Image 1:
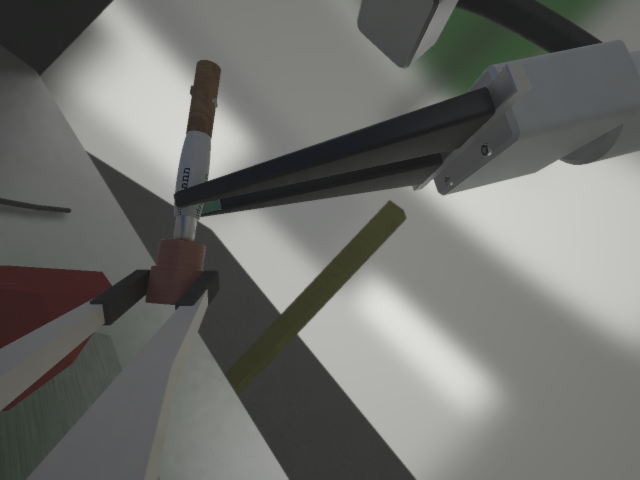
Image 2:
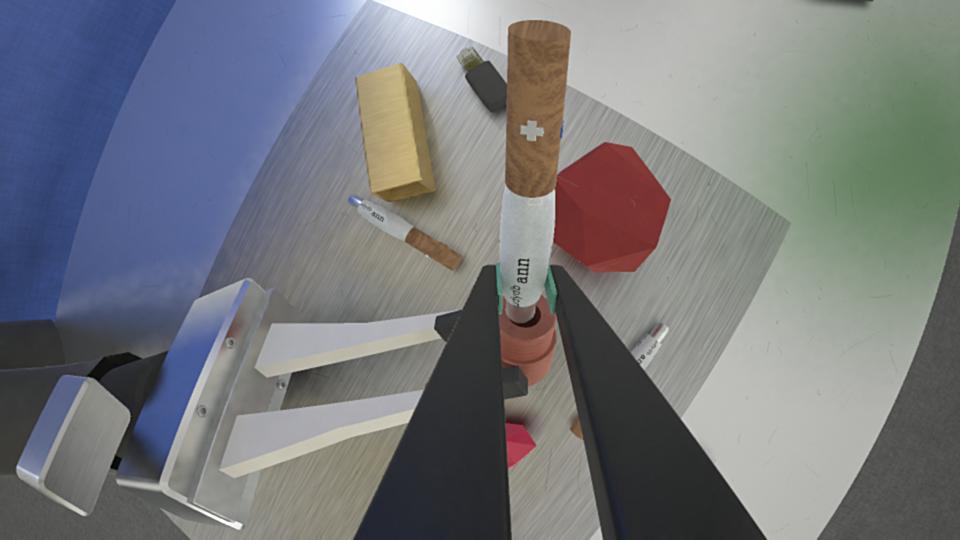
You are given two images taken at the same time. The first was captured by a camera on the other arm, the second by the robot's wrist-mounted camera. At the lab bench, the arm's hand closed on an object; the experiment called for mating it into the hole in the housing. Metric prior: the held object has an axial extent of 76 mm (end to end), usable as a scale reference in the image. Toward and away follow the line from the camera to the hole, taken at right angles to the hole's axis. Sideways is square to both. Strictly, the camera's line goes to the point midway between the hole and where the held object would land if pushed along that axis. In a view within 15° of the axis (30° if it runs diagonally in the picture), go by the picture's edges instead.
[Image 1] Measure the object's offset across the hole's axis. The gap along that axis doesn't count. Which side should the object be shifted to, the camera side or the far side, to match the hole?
The far side, 1 mm.
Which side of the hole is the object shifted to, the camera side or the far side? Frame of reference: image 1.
The camera side, 1 mm.
